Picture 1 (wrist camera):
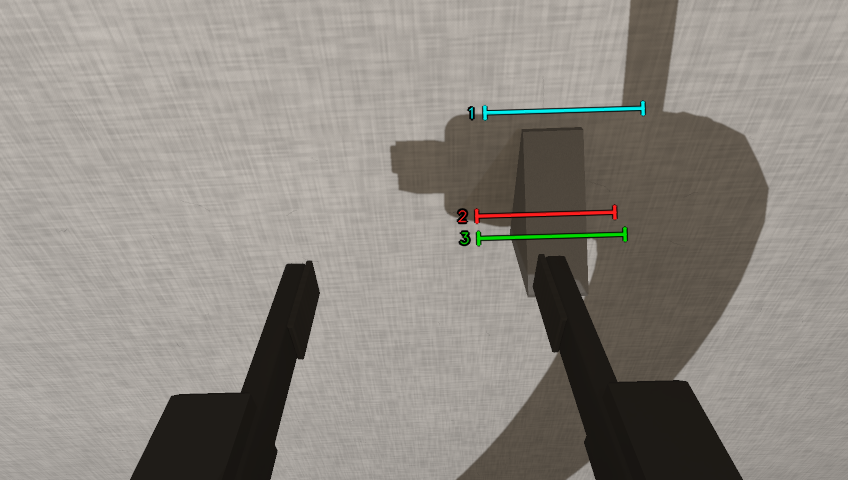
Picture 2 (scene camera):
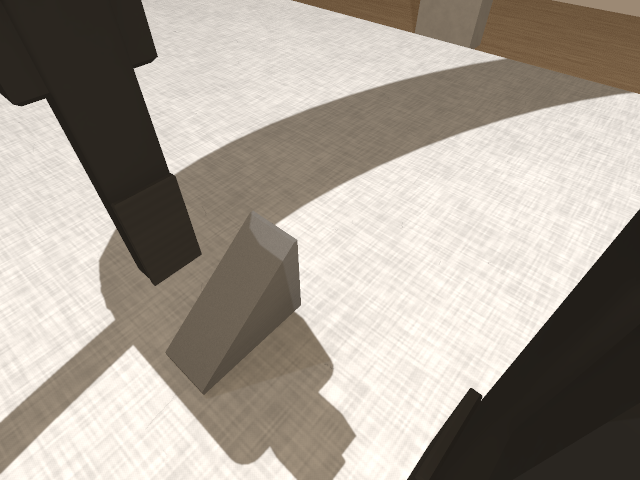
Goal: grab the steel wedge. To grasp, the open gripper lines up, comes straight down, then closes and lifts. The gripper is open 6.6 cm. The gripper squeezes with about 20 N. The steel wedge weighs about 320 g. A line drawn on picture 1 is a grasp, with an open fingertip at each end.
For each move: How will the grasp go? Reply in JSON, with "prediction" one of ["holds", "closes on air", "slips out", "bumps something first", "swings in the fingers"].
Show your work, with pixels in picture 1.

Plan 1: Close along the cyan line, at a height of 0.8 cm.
Open fingertips: (484, 112) and (643, 108)
Way in: clear.
Between the pads: nothing. They close 1.1 cm to the side of it.
Answer: {"prediction": "closes on air"}
